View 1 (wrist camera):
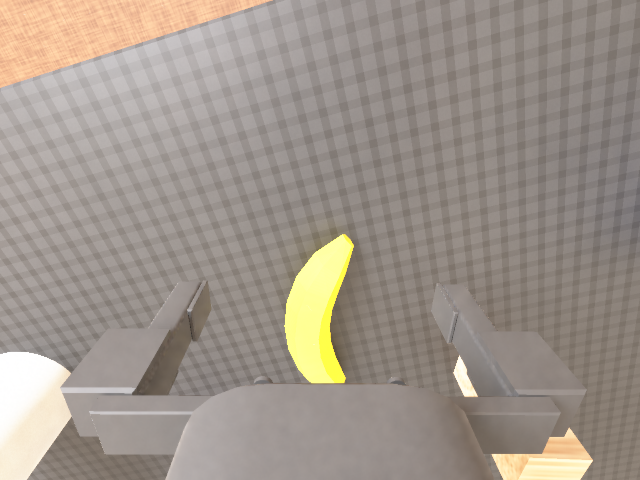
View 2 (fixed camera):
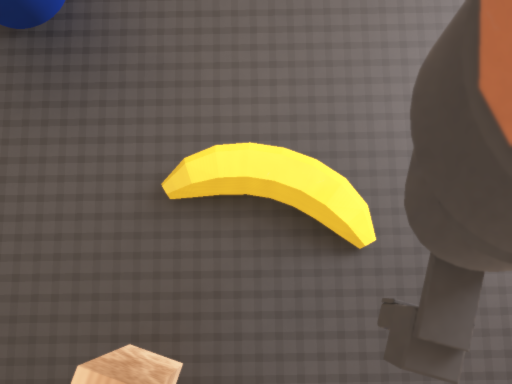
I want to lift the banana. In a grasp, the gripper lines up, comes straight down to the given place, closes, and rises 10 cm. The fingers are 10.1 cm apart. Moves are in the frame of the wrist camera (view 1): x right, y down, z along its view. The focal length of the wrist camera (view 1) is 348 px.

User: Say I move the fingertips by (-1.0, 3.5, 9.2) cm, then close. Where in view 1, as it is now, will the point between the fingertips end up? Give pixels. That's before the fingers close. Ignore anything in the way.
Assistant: (308, 323)

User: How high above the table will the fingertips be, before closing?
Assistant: 1.1 cm

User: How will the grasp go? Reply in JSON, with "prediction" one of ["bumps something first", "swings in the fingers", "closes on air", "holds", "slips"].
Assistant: {"prediction": "holds"}

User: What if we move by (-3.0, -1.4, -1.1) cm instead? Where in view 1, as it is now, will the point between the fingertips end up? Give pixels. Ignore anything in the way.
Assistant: (250, 267)
